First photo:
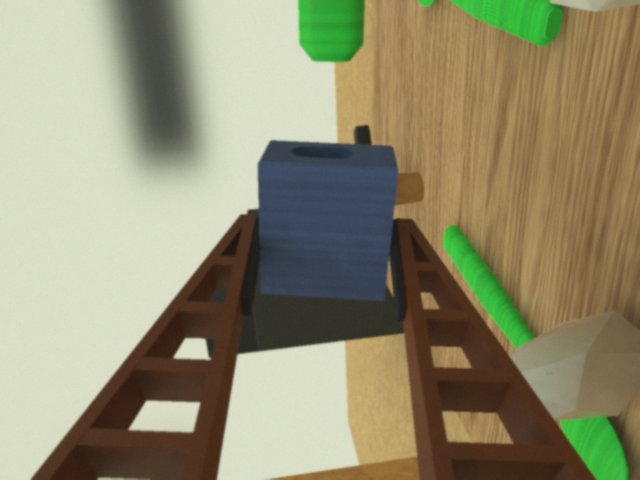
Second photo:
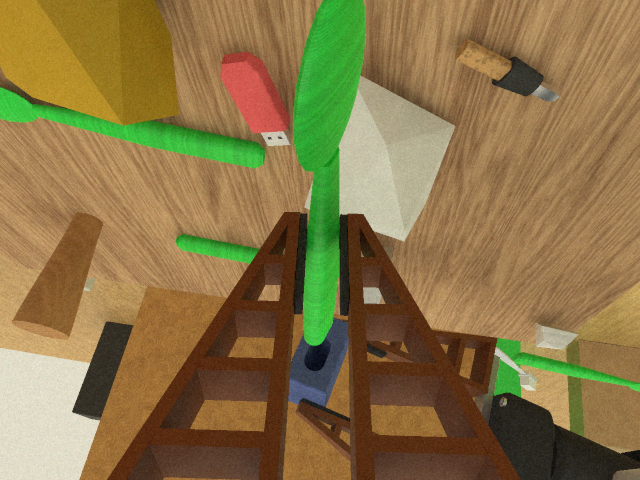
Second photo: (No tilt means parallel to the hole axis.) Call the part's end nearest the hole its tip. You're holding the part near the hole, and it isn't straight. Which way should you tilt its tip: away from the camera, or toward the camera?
toward
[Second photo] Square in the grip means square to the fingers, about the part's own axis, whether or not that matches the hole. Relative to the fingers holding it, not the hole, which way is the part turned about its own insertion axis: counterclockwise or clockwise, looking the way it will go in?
Clockwise
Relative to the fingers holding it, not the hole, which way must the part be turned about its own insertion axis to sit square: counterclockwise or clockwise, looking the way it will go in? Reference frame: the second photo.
Counterclockwise
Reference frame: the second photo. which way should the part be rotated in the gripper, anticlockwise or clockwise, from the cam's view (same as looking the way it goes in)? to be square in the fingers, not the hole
anticlockwise
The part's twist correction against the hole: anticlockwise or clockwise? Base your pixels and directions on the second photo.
The twist correction is anticlockwise.
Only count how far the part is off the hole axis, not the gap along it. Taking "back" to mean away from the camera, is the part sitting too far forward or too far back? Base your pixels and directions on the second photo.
too far back
